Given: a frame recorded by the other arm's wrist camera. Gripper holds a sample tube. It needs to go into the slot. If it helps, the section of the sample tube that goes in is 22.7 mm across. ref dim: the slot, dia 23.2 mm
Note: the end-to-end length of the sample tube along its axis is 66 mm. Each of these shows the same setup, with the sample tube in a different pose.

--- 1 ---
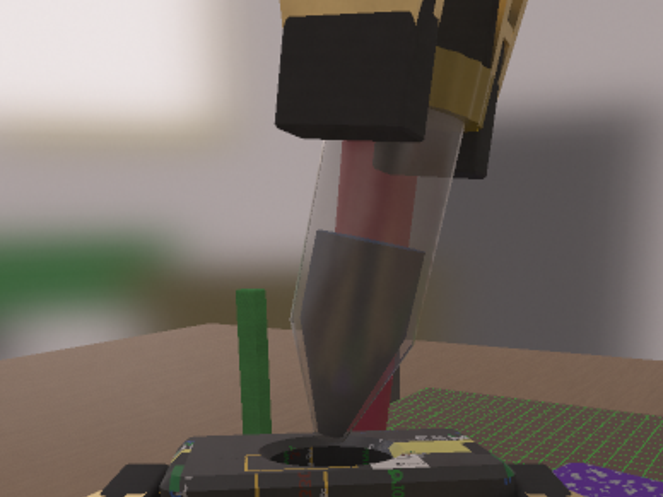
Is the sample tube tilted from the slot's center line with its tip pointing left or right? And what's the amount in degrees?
11.9° left
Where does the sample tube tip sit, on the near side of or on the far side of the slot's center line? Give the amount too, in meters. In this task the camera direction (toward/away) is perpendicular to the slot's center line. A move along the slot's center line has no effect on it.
0.0000 m
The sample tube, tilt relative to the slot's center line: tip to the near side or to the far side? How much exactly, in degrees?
6.8° to the far side
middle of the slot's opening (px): (331, 449)
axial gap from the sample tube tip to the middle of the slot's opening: 0.0024 m

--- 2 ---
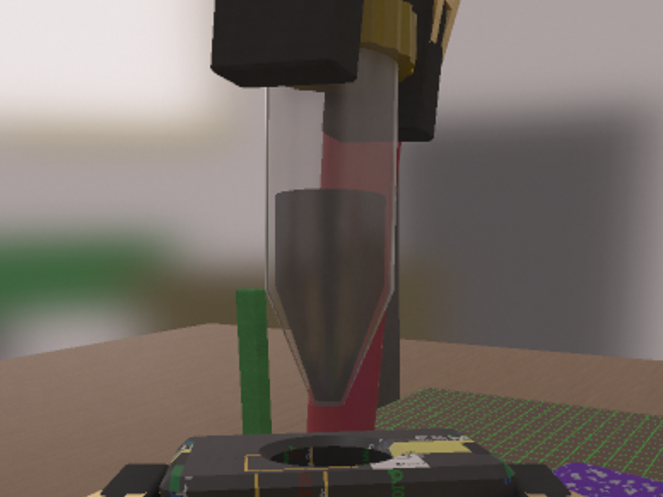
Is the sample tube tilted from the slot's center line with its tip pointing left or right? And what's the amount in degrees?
1.3° left
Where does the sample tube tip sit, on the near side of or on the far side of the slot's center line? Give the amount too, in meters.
0.0029 m to the near side
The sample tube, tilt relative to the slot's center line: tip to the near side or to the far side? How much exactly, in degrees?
0.1° to the near side
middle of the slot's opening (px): (331, 449)
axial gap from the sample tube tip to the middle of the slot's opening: 0.0090 m

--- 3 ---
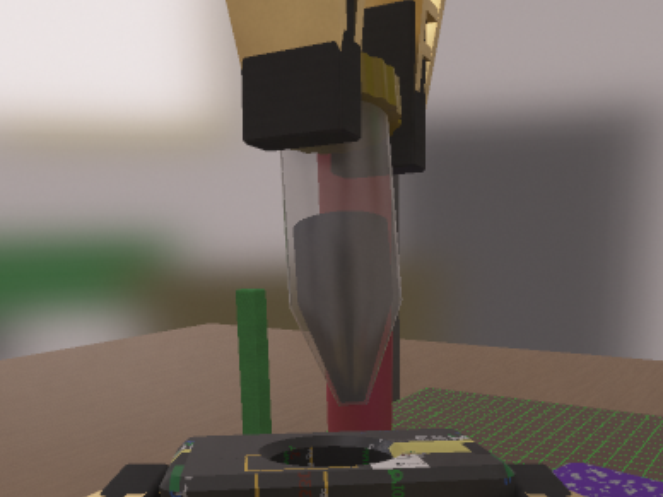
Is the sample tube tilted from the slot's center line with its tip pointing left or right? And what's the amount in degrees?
3.4° right
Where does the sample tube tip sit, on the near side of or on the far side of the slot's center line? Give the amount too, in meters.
0.0098 m to the far side
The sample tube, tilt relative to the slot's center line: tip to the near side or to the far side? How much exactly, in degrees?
12.1° to the near side
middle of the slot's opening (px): (331, 449)
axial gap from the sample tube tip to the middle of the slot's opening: 0.0067 m

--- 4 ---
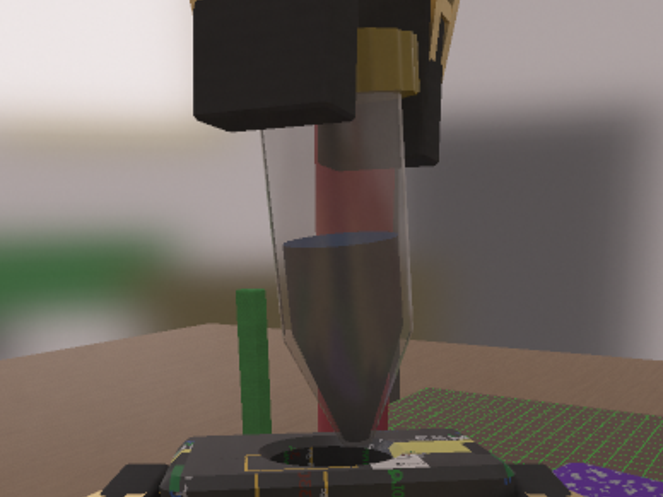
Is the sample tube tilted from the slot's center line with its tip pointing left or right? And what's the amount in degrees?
4.2° right
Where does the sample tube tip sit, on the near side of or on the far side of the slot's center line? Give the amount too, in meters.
0.0023 m to the near side
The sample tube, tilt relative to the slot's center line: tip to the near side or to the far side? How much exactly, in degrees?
10.9° to the far side
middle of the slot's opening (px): (331, 449)
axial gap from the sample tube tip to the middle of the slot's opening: 0.0020 m

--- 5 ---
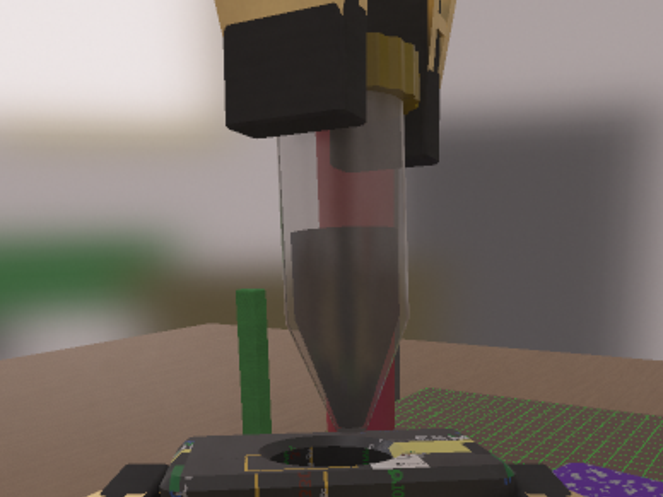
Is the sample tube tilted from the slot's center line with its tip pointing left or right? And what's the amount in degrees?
1.8° right
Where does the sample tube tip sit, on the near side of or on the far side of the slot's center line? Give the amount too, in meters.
0.0012 m to the far side
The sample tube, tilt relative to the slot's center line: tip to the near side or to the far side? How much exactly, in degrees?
0.4° to the far side
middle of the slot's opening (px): (331, 449)
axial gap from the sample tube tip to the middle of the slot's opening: 0.0034 m

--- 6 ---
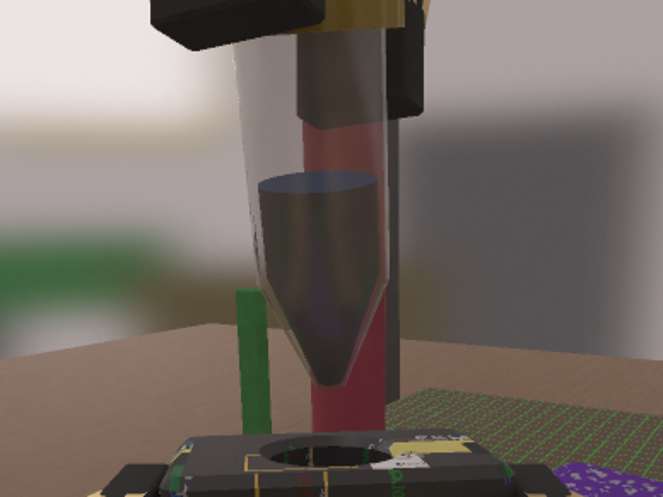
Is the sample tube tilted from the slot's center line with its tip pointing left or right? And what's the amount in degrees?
2.7° right
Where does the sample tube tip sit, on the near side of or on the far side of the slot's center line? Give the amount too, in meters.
0.0000 m
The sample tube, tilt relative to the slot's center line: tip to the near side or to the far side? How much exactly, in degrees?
19.2° to the far side
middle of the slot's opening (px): (331, 449)
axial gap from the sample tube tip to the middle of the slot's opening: 0.0123 m

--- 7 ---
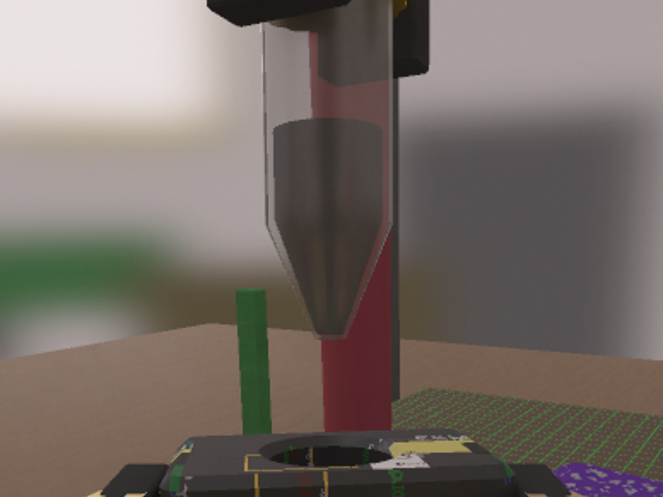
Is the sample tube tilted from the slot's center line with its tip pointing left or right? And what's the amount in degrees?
0.0°
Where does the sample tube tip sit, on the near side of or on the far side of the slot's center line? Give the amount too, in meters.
0.0000 m
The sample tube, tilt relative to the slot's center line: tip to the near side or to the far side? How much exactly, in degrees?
0.0°
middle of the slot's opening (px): (331, 449)
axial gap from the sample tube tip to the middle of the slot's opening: 0.0207 m

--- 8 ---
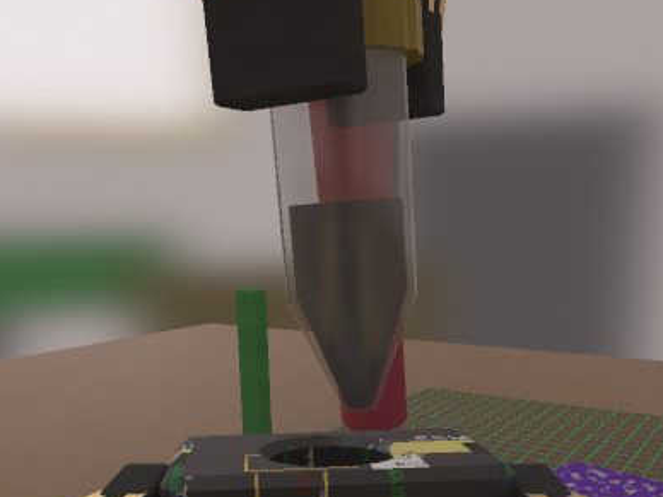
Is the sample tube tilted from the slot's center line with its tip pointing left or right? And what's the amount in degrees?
3.8° right
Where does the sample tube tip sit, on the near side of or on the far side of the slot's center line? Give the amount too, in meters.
0.0024 m to the near side
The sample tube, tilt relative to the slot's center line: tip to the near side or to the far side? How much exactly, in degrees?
6.8° to the far side
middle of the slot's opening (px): (331, 449)
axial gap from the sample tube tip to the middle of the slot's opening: 0.0080 m
